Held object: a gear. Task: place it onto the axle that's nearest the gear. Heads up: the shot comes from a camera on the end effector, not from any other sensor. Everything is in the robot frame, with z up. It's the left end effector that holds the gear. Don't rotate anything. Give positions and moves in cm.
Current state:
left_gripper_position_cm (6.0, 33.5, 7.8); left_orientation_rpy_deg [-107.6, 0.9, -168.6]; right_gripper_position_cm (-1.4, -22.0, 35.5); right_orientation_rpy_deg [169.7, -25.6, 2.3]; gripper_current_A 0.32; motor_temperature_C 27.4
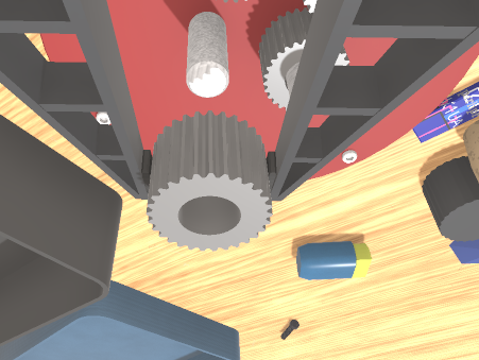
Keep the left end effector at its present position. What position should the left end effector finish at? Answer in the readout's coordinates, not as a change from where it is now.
(6.0, 33.5, 7.8)
